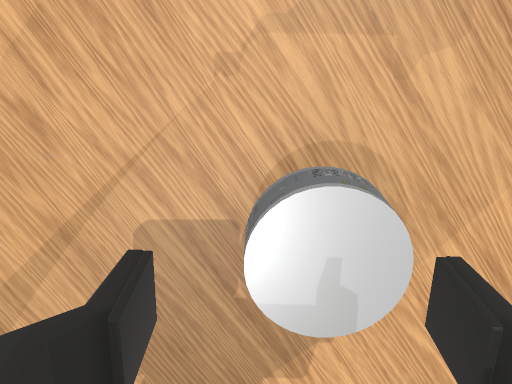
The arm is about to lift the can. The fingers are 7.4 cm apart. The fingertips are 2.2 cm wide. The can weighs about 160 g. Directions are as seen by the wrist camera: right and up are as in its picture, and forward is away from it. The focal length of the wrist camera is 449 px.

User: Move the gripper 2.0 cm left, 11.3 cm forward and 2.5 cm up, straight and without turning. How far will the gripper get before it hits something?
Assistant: About 9.8 cm
